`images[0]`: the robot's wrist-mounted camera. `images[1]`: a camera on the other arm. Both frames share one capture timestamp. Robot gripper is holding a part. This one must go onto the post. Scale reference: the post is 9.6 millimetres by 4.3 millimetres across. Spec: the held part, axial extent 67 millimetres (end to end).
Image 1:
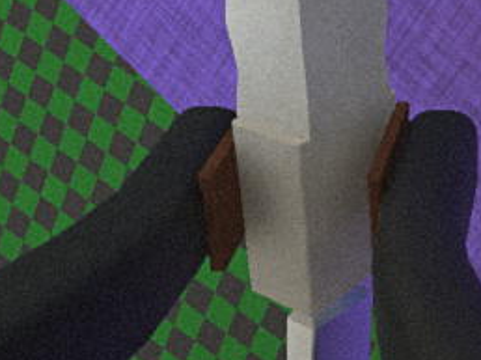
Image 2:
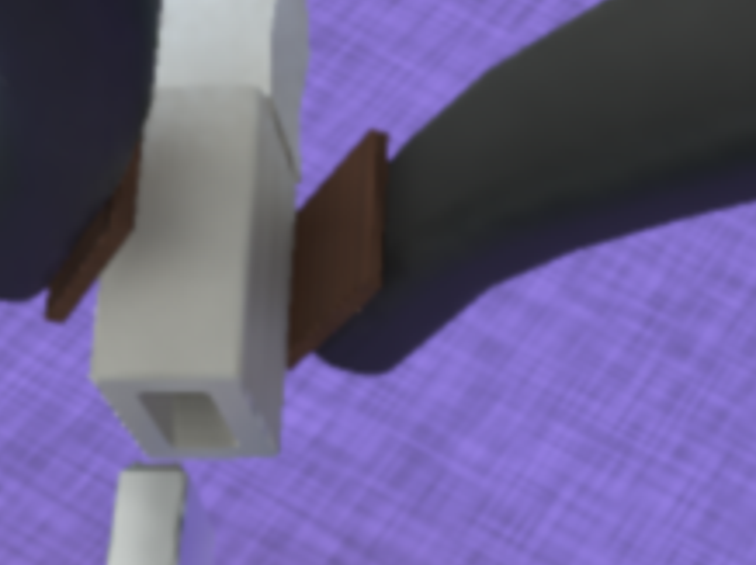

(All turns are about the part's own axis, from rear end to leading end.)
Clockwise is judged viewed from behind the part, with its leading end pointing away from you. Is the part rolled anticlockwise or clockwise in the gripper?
clockwise
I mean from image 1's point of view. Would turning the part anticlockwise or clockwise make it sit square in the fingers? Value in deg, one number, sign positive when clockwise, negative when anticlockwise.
-31
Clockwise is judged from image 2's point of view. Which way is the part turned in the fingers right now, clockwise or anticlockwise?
anticlockwise
